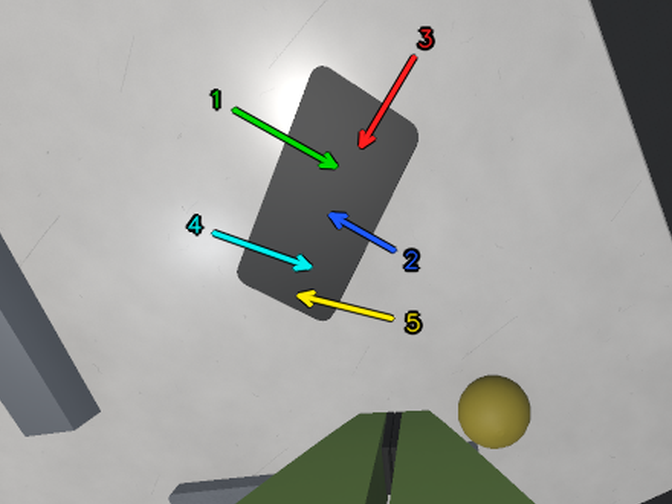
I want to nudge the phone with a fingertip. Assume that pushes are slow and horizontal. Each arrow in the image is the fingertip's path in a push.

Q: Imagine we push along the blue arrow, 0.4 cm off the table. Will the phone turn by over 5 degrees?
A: No.
